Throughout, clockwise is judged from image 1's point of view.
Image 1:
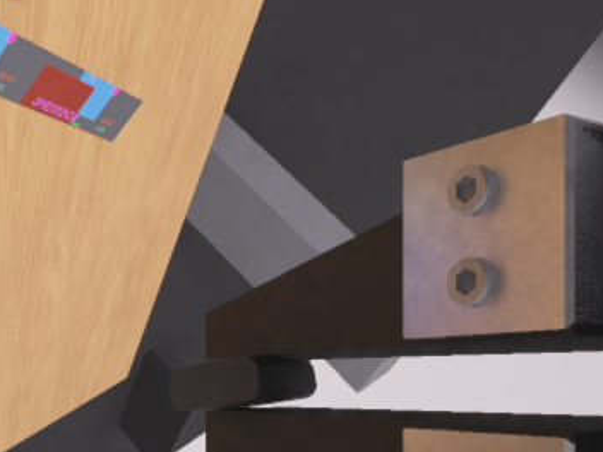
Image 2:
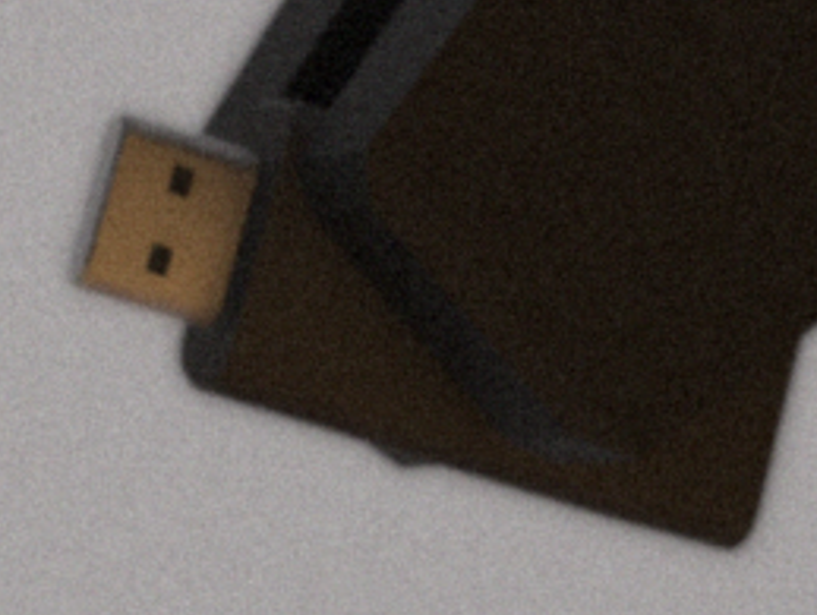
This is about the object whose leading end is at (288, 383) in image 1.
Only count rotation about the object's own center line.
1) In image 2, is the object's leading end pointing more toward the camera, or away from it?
toward
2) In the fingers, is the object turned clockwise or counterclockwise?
counterclockwise
